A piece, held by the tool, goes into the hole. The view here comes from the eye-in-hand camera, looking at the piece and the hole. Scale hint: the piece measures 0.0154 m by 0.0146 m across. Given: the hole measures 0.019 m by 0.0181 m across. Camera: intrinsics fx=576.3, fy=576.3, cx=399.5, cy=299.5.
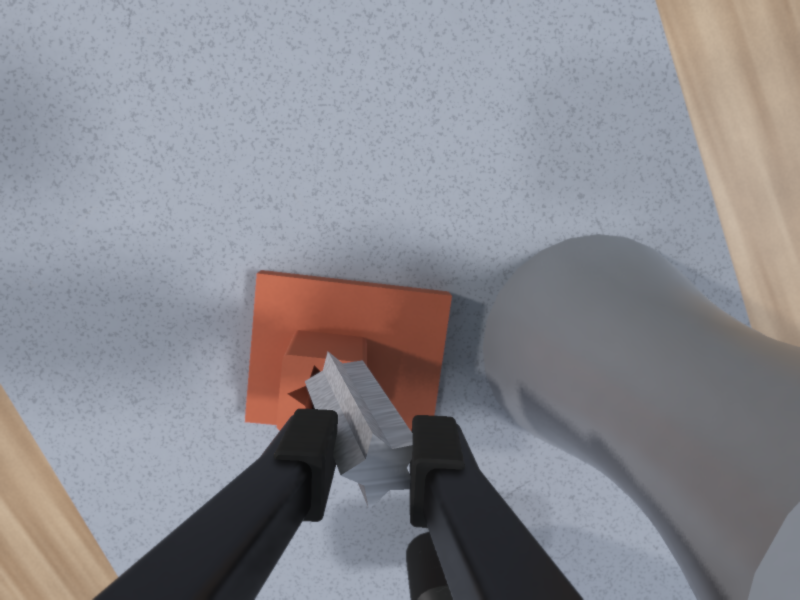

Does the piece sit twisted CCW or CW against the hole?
It sits twisted 4° CCW.
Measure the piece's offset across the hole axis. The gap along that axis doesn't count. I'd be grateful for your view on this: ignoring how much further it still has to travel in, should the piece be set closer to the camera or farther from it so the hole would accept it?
farther
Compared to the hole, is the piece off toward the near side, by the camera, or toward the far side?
Toward the near side, 13 mm.
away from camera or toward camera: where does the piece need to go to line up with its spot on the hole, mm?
away from camera, 13 mm
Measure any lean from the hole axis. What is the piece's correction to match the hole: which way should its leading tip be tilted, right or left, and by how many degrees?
Right, 14 degrees
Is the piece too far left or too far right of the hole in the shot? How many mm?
Right, 3 mm
